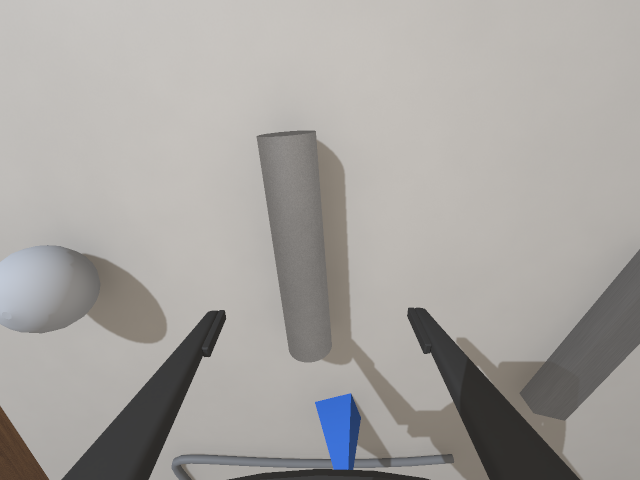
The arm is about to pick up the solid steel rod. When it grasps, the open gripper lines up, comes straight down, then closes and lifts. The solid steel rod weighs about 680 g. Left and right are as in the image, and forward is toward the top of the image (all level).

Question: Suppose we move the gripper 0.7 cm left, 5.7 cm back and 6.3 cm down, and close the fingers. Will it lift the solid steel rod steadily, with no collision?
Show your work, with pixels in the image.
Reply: Open fingertips: (252, 324) and (359, 322)
Their height above the table: 1.0 cm
Way in: clear.
The fingers overlap it by 1.9 cm from their tips.
Width at the pads: 2.9 cm
Once gripped, the pads press on it head-on.
Weight: about 680 g
Center of mass: (300, 256), 5.2 cm horizontally from the middle of where it's gripped
That's more twist than the pads can resist.
Answer: No
